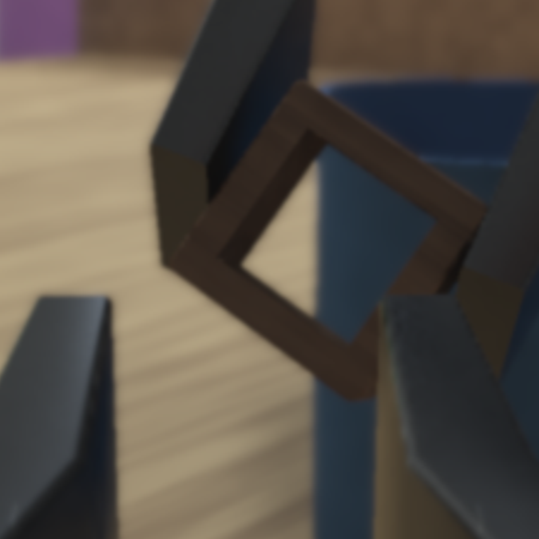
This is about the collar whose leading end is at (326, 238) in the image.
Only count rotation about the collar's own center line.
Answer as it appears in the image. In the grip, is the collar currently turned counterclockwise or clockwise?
Clockwise
